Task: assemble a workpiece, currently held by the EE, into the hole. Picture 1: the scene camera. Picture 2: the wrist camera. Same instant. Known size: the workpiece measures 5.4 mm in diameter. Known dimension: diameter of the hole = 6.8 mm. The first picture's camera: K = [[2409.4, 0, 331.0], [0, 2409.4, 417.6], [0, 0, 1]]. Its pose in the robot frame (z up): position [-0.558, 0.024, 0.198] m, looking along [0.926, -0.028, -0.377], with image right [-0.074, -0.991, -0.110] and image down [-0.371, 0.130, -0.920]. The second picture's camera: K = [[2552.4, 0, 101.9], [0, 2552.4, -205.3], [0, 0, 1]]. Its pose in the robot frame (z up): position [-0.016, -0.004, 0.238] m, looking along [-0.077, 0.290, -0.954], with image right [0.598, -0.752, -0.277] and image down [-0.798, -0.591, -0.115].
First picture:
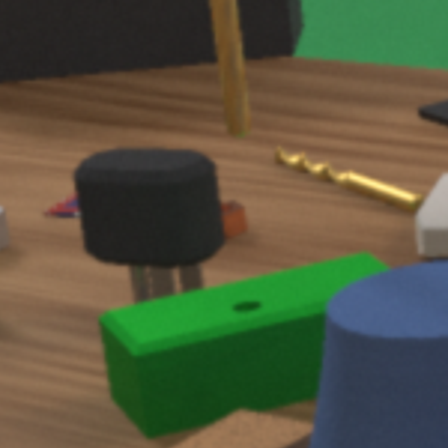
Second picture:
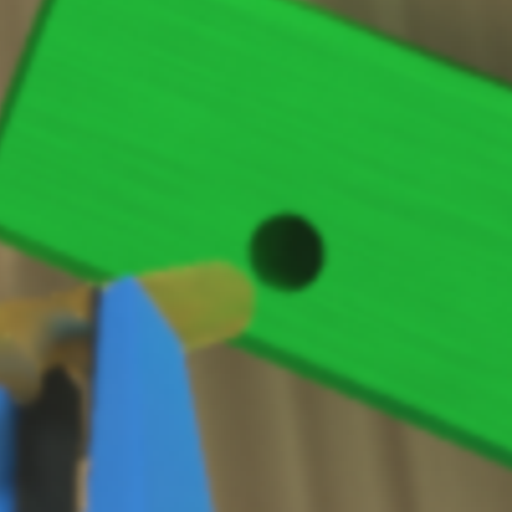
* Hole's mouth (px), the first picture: [246, 306]
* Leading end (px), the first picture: [239, 133]
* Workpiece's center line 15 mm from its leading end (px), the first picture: [231, 65]
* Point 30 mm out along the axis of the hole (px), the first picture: [229, 176]
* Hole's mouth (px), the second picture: [286, 253]
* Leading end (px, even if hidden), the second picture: [218, 300]
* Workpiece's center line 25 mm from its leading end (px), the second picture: [131, 322]
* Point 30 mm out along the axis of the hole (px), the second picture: [202, 275]
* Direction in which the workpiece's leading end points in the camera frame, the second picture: [0.26, 0.14, 0.96]
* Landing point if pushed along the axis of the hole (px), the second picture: [326, 266]
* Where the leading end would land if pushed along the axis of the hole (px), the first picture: [261, 302]

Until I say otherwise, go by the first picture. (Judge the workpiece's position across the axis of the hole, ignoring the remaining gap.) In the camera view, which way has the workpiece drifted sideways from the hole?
To the right

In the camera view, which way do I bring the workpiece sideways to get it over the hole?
To the left

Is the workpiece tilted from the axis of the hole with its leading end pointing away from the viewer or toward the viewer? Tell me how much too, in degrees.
2° toward

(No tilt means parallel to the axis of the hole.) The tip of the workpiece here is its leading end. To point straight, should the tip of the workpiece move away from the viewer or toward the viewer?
away
